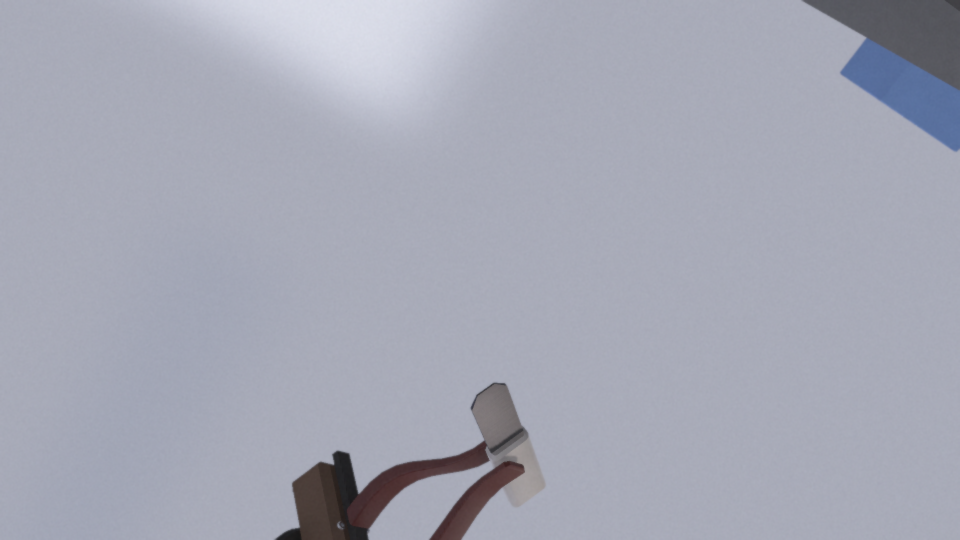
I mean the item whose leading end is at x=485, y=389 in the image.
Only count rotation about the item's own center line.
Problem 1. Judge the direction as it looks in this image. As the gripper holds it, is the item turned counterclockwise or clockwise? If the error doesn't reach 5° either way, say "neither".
Counterclockwise
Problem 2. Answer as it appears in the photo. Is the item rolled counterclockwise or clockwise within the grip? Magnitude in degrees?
Counterclockwise, 18°
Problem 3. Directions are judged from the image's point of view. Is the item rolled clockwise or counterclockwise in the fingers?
Counterclockwise
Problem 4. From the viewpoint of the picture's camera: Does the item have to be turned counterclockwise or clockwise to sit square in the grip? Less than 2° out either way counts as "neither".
Clockwise
